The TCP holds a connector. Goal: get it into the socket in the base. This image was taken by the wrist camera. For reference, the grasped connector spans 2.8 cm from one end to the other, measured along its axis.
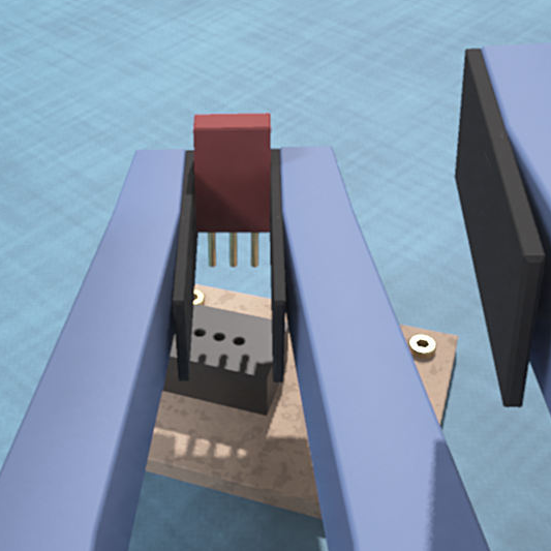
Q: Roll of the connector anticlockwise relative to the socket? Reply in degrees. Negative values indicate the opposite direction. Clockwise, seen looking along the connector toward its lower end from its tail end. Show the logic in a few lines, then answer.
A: Across its lower end, its midline runs from (208, 264) to (258, 264)
Matched to the socket, that would run from (209, 260) to (257, 269)
So it's rolled about 16° anticlockwise
Answer: 16

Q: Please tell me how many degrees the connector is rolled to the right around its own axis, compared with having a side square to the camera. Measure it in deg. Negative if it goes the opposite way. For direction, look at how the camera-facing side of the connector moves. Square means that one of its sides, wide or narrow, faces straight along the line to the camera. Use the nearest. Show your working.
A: Across its lower end, its midline runs from (208, 264) to (258, 264)
Square to the camera, that would run from (208, 265) to (258, 264)
So it's rolled about 1° to the left
Answer: -1

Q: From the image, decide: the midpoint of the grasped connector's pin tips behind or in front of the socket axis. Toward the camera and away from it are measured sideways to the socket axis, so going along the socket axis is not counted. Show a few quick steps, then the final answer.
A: Lower end at (233, 264), socket at (219, 336)
Gap along the axis ≈ 11.5 mm
Pushed straight in, it lands at (234, 315)
Its miss has a component of 21.2 px away from the viewer
Scale that way ≈ 4.0 px/mm
Offset = 21.2 / 4.0 = 5.3 mm
Answer: Behind
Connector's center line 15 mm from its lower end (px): (232, 191)
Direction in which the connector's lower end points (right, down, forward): [0.09, 0.78, 0.62]
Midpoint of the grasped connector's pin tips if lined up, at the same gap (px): (217, 286)
